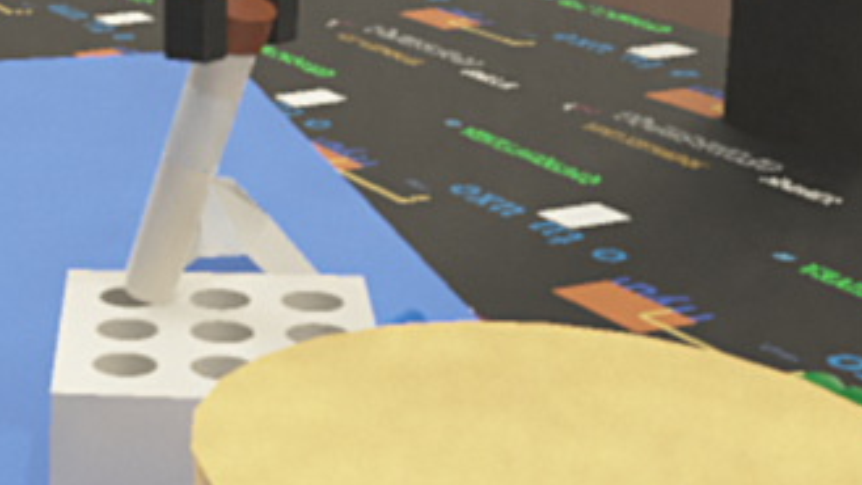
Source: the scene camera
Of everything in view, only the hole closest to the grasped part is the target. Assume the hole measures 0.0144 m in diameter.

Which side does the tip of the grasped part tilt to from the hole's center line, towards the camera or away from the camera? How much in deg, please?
12 deg away
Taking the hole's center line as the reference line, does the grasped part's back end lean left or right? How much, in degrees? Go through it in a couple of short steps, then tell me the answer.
Tip at [148, 289]
50 mm back along its center line: [208, 105]
If it were straight, that would be at [156, 82]
The difference has a component of 51.7 px right
At about 4.61 px/mm, that's 51.7 / 4.61 = 11.2 mm
Its back end leans asin(11.2 / 50) = 13° that way, so its tip points left
Final answer: 13 deg right
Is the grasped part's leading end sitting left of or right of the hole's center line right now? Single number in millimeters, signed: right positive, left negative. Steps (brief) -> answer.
Tip at [148, 289], hole at [129, 296]
Gap along the axis ≈ 2.4 mm
Pushed straight in, it lands at [147, 299]
Its miss has a component of 18.6 px right
Scale that way ≈ 4.3 px/mm
Offset = 18.6 / 4.3 = 4.3 mm
Final answer: 4.3
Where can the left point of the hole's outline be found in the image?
[98, 296]
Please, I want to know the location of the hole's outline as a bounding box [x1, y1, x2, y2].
[98, 286, 159, 307]
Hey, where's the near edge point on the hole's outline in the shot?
[128, 307]
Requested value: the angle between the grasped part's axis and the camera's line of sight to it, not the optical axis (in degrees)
58
